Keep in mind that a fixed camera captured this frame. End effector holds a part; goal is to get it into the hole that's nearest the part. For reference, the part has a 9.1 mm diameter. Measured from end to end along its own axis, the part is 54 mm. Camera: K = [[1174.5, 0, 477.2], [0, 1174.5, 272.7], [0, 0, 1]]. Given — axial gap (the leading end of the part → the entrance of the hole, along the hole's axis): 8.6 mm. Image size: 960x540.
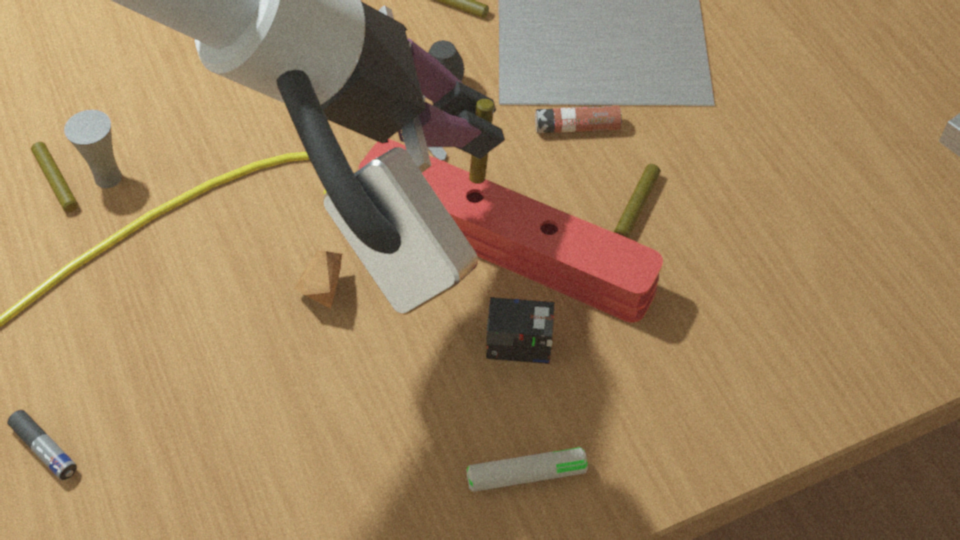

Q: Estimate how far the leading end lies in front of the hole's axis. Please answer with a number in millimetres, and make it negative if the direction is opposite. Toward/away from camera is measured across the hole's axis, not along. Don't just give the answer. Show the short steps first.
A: Leading end at (476, 179), hole at (474, 195)
Gap along the axis ≈ 8.6 mm
Pushed straight in, it lands at (477, 189)
Its miss has a component of 6.6 px away from the viewer
Scale that way ≈ 1.44 px/mm
Offset = 6.6 / 1.44 = 4.6 mm
So: -4.6
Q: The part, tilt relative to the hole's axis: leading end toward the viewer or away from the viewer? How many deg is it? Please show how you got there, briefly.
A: If it were straight, the part would be seen about 39° from end-on
It's seen about 46° from end-on
Its top leans 46 - 39 = 7° away from the viewer, so its leading end points toward the viewer
So: Toward, 7°
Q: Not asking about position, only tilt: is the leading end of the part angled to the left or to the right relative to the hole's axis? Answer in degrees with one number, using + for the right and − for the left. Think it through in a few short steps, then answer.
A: Leading end at (476, 179)
50 mm back along its center line: (485, 109)
If it were straight, that would be at (476, 116)
The difference has a component of 8.4 px to the right
At about 1.97 px/mm, that's 8.4 / 1.97 = 4.3 mm
Its top leans asin(4.3 / 50) = 5° that way, so its leading end points to the left
So: -5
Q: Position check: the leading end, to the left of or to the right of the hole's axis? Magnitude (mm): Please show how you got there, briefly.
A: Leading end at (476, 179), hole at (474, 195)
Gap along the axis ≈ 8.6 mm
Pushed straight in, it lands at (477, 189)
Its miss has a component of 2.1 px to the right
Scale that way ≈ 1.84 px/mm
Offset = 2.1 / 1.84 = 1.1 mm
So: Right, 1.1 mm
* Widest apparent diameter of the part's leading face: 13 px
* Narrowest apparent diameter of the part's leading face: 9 px
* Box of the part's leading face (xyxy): [470, 174, 483, 184]
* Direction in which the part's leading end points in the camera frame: [-0.08, 0.65, 0.75]
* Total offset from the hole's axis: 4.7 mm
